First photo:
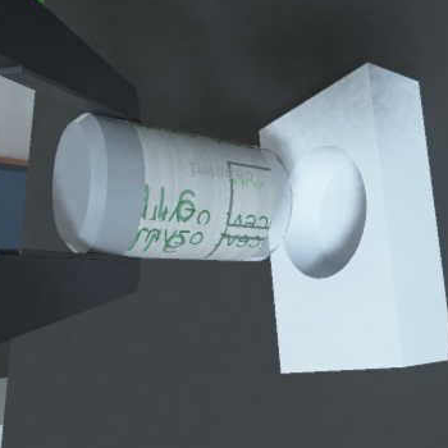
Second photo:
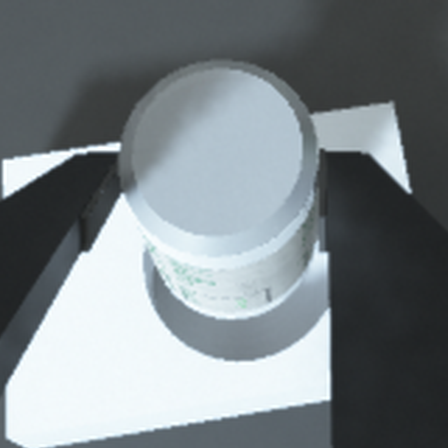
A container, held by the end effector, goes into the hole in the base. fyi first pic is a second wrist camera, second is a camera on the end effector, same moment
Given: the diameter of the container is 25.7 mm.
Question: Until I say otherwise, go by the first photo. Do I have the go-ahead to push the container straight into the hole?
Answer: Yes. It's lined up and straight, so guide it straight in.
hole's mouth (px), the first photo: (319, 212)
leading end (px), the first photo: (263, 205)
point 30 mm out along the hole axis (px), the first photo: (215, 201)
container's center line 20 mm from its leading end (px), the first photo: (184, 196)
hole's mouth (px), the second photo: (242, 254)
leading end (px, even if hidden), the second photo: (235, 234)
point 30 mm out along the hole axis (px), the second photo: (231, 206)
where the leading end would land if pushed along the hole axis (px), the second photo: (242, 261)
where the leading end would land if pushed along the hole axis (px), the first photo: (322, 212)
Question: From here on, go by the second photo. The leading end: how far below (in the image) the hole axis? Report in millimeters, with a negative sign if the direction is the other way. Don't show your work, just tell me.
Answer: 1
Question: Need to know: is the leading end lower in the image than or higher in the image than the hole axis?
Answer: lower
